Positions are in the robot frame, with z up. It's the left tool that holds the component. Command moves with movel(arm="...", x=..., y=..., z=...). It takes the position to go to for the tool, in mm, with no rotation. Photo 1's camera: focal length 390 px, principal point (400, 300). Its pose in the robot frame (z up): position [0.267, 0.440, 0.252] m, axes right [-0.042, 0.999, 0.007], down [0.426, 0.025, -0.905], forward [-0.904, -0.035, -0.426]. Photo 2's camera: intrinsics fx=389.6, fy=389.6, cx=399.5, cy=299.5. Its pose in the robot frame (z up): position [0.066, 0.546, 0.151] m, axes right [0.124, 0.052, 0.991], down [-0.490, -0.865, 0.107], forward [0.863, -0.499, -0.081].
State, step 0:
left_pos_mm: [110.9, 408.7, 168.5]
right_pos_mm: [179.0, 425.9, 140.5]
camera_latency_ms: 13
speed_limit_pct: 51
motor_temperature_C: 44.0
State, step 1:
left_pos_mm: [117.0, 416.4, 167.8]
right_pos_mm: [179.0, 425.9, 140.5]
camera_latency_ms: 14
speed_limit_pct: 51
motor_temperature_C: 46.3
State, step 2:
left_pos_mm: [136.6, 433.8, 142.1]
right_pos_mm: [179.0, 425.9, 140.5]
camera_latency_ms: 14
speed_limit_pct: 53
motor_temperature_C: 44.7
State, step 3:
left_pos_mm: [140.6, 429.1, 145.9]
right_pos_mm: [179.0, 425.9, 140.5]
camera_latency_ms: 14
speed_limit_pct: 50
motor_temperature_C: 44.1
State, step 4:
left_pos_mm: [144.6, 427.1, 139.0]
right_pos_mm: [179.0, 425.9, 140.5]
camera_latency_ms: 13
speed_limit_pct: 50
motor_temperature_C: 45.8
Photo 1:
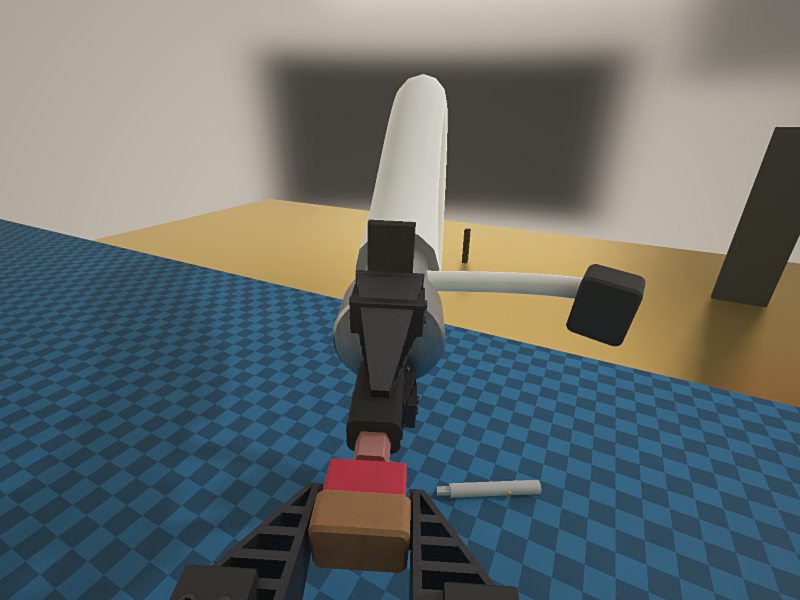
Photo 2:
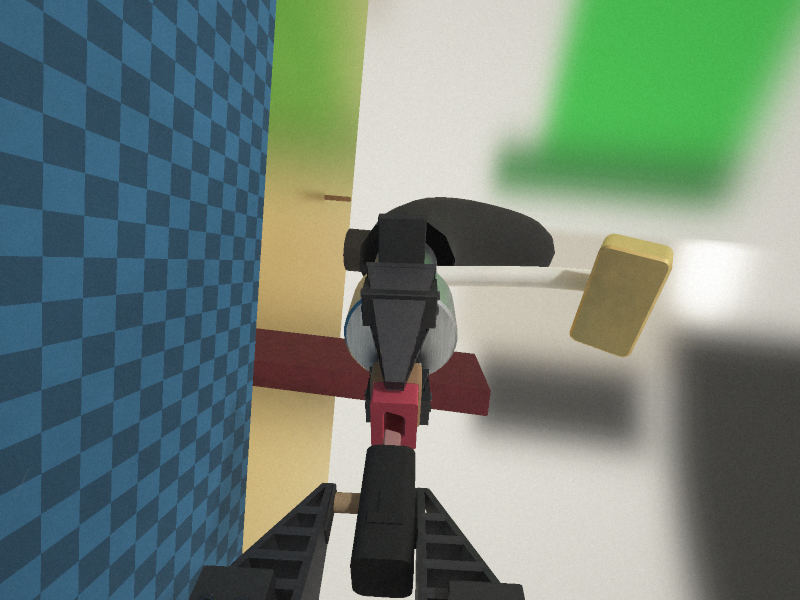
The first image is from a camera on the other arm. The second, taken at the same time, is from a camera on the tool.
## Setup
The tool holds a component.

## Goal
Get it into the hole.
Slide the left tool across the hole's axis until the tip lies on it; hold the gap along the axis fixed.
movel(arm="left", x=144.6, y=427.1, z=139.0)
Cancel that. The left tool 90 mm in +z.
movel(arm="left", x=144.6, y=427.1, z=229.0)
